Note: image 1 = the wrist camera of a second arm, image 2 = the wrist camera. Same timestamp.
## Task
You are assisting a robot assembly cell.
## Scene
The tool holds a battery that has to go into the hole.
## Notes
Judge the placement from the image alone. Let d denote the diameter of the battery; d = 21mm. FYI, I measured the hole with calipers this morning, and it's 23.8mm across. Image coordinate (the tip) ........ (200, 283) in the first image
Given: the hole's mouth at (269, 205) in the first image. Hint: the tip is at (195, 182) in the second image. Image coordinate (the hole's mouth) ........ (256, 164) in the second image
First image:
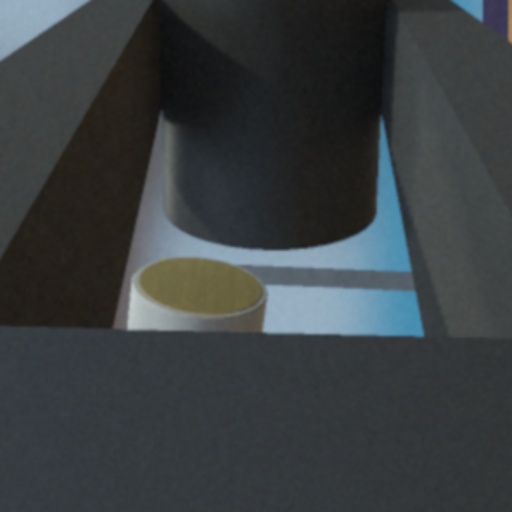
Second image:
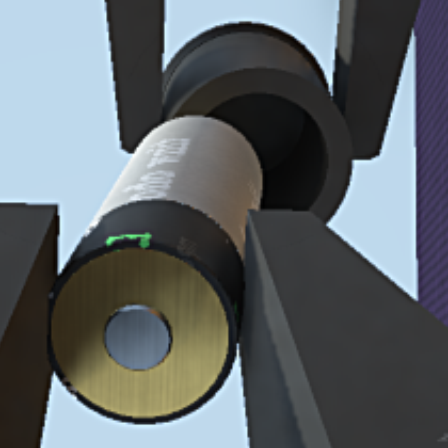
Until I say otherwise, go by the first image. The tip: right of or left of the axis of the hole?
Left
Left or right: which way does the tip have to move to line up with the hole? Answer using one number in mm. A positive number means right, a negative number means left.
10.4
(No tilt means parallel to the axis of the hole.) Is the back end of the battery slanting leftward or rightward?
It slants leftward.
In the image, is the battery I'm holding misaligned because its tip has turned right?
Yes
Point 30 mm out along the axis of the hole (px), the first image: (266, 382)
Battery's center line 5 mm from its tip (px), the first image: (197, 313)
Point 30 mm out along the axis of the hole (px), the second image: (270, 214)
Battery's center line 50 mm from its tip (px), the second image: (159, 278)
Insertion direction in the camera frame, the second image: [0.04, -0.39, 0.92]
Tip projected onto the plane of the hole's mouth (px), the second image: (193, 162)
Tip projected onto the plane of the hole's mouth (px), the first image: (200, 204)
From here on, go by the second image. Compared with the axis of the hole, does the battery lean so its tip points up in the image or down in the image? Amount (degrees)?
Down, 1 degree
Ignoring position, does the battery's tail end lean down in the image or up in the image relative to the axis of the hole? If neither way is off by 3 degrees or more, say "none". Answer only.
none
